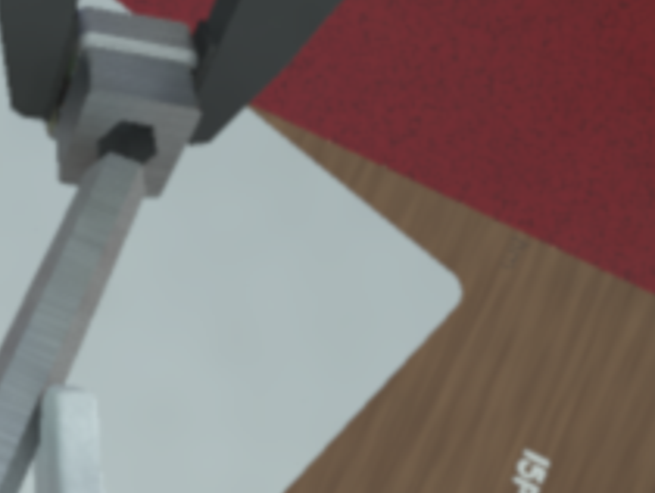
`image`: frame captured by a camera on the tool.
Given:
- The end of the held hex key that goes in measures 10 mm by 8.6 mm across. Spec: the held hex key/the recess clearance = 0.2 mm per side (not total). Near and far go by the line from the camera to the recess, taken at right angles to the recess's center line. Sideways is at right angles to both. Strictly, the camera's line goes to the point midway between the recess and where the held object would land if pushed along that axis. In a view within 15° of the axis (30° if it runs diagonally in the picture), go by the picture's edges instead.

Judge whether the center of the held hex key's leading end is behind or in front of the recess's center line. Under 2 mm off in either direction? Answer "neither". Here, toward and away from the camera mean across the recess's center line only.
neither

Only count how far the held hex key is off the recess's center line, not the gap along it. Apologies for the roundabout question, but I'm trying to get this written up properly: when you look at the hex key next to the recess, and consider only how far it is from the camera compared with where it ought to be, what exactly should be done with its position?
Move it closer to the camera
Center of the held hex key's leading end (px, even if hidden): (117, 178)
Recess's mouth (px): (126, 148)
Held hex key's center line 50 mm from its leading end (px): (9, 415)
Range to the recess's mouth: 14.1 cm
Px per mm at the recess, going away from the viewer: 5.4
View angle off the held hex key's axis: 38 degrees
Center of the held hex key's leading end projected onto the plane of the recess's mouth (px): (114, 157)
